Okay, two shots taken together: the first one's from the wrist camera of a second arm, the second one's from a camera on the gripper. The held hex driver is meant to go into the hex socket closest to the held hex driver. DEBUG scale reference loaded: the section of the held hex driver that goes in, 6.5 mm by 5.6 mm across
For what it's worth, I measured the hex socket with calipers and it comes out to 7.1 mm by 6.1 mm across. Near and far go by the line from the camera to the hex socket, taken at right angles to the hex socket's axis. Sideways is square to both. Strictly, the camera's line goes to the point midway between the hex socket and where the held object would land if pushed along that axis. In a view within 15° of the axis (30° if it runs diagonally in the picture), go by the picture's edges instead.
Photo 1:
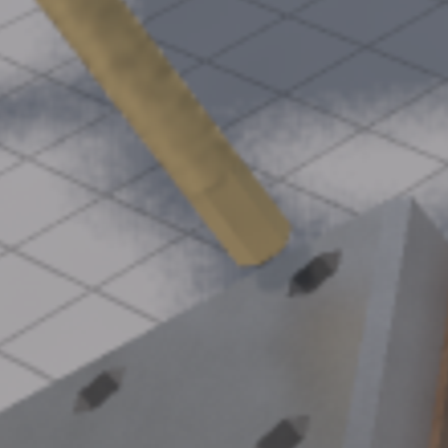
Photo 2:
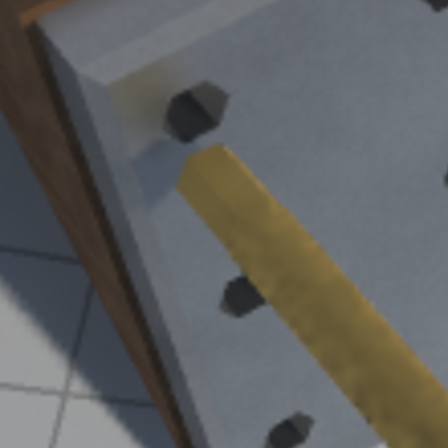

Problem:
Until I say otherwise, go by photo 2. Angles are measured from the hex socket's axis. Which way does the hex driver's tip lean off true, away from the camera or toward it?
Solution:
Away

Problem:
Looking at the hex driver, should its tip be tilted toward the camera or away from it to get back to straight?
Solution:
toward

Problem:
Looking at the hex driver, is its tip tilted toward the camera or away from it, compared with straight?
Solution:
away

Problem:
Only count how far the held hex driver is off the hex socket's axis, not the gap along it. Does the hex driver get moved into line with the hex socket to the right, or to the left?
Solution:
right

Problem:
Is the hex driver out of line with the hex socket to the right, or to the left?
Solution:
left

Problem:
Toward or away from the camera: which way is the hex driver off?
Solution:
Away from the camera

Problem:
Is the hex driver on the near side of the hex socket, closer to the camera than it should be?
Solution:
No
